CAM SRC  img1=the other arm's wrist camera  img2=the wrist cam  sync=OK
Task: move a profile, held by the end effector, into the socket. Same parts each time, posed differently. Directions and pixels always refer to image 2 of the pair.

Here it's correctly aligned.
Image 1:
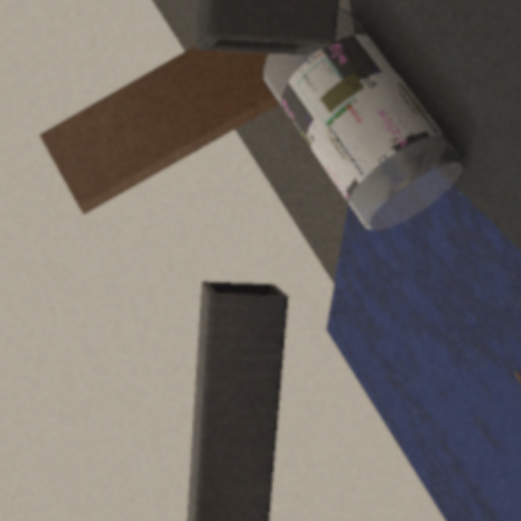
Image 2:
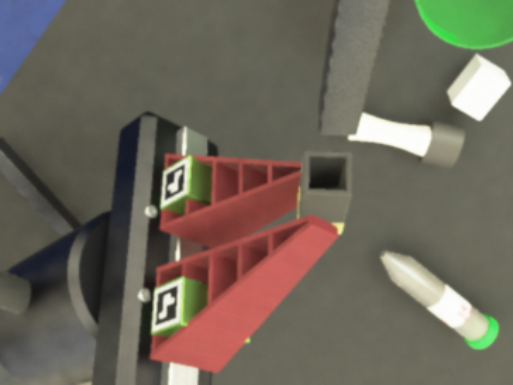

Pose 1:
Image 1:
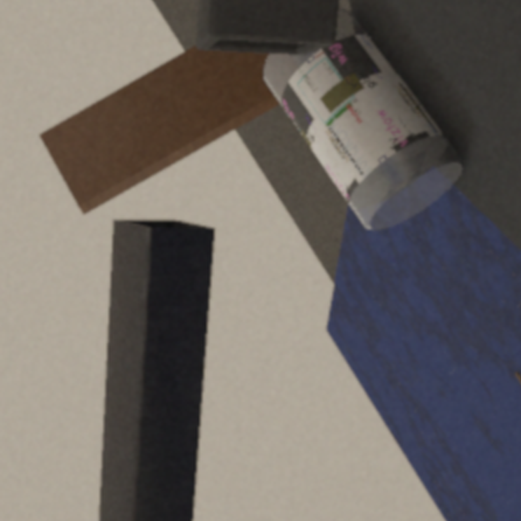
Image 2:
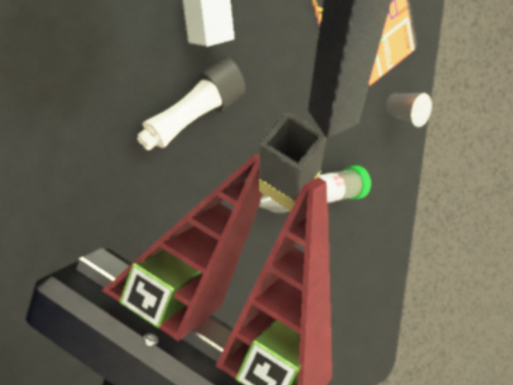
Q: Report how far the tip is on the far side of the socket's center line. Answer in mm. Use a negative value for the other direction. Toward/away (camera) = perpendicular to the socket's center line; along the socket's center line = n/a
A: -4
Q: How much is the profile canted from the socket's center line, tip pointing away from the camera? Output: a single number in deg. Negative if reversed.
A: 0
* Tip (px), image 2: [333, 115]
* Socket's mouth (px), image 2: [293, 139]
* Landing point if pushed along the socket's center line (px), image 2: [325, 156]
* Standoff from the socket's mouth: 22 mm
